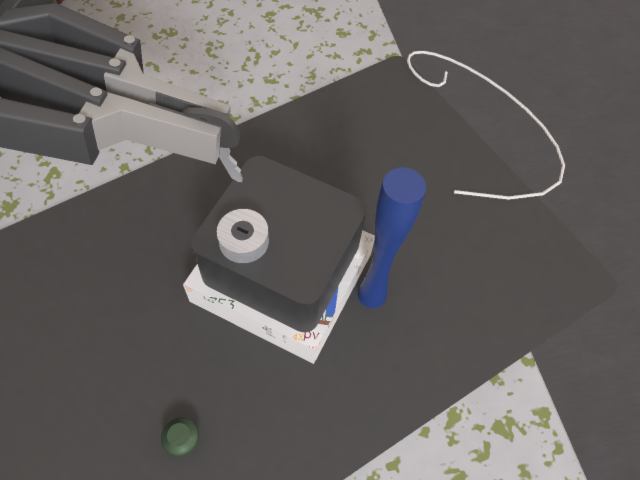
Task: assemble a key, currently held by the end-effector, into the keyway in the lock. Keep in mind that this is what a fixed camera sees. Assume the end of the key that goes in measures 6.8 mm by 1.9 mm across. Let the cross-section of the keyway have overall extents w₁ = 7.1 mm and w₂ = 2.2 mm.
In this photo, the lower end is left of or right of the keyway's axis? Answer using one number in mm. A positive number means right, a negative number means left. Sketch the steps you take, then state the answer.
Lower end at [240, 180], keyway at [242, 230]
Gap along the axis ≈ 46.4 mm
Pushed straight in, it lands at [246, 227]
Its miss has a component of 4.7 px right
Scale that way ≈ 1.79 px/mm
Offset = 4.7 / 1.79 = 2.6 mm
So: 2.6
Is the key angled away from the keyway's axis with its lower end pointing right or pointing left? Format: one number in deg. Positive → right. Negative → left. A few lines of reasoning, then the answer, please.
Lower end at [240, 180]
50 mm back along its center line: [205, 119]
If it were straight, that would be at [230, 111]
The difference has a component of 26.5 px left
At about 2.41 px/mm, that's 26.5 / 2.41 = 11.0 mm
Its top leans asin(11.0 / 50) = 13° that way, so its lower end points right
So: 13
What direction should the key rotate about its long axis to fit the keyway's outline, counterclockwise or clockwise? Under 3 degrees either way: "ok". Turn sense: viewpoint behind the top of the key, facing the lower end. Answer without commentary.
Clockwise
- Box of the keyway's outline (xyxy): [236, 226, 248, 234]
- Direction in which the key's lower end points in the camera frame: [0.17, 0.41, 0.89]
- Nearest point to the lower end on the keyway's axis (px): [235, 183]
